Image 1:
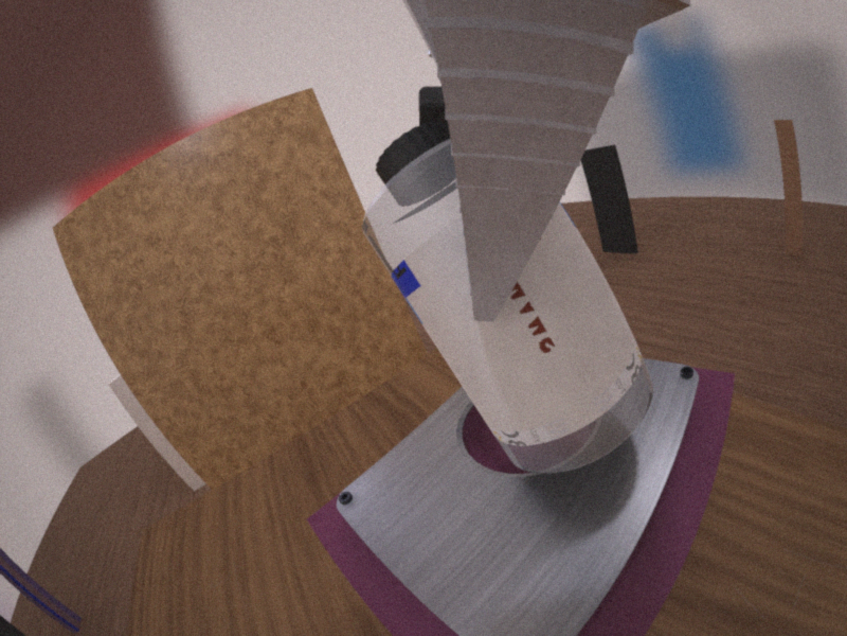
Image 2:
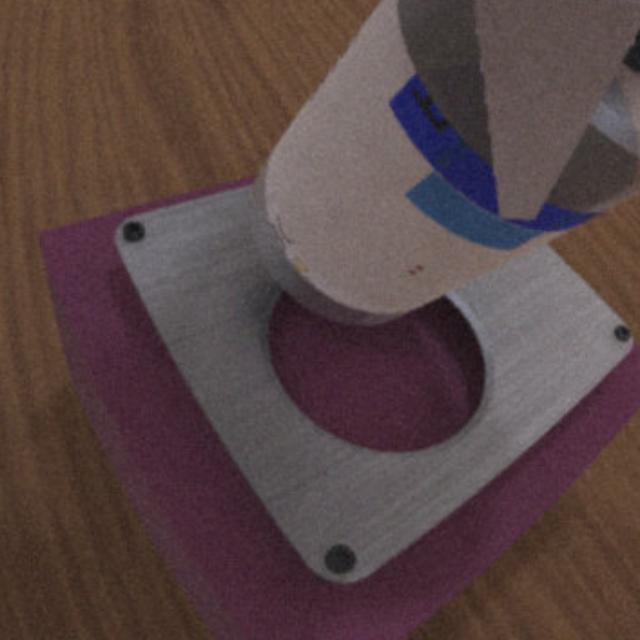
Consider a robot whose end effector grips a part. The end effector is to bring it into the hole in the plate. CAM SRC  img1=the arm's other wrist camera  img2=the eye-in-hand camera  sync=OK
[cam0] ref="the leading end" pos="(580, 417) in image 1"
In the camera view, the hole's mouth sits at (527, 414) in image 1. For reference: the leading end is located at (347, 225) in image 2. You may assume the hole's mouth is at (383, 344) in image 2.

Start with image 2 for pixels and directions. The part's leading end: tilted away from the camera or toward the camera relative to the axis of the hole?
Away
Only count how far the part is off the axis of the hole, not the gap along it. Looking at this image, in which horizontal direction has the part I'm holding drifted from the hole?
To the left.
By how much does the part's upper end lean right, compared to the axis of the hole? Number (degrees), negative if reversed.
17
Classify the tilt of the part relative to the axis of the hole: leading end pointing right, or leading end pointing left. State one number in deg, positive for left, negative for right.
17
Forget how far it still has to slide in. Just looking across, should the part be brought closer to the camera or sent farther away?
closer
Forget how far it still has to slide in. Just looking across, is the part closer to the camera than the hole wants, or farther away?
farther away
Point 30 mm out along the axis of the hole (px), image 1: (510, 352)
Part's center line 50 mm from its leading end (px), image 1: (500, 277)
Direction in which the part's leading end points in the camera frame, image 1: [0.54, 0.84, 0.04]
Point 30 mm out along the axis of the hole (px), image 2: (430, 262)
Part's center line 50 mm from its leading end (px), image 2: (473, 118)
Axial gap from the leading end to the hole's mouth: 13 mm
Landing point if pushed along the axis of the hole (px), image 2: (334, 259)
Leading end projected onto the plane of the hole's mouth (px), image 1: (582, 443)
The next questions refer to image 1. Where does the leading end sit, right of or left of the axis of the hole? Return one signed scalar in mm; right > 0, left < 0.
18
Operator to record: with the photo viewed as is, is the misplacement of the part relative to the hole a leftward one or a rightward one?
Rightward
